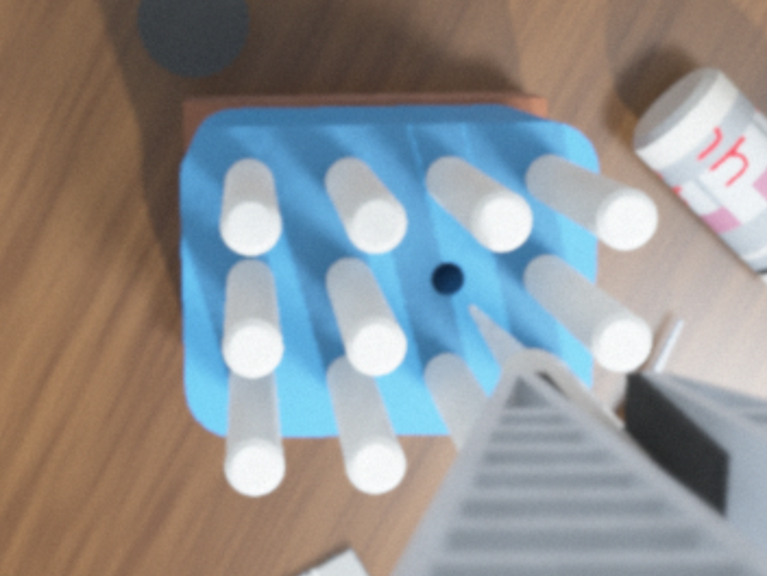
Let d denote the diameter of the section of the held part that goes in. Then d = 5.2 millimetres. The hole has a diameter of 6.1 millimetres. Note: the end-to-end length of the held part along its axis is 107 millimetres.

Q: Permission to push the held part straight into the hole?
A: Yes. It's lined up and straight, so slide it straight in.
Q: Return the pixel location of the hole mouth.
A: (447, 278)
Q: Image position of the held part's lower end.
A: (471, 307)
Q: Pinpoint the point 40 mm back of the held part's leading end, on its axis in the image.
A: (516, 362)
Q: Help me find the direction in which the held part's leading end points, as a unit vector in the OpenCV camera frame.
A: [-0.02, -0.23, 0.97]
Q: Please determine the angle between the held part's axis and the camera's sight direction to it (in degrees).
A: 13 degrees
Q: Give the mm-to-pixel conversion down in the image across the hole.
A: 5.7
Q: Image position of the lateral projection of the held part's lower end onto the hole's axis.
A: (471, 309)
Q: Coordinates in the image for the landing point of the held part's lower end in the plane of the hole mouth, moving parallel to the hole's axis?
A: (447, 277)
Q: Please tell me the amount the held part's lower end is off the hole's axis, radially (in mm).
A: 0.2 mm
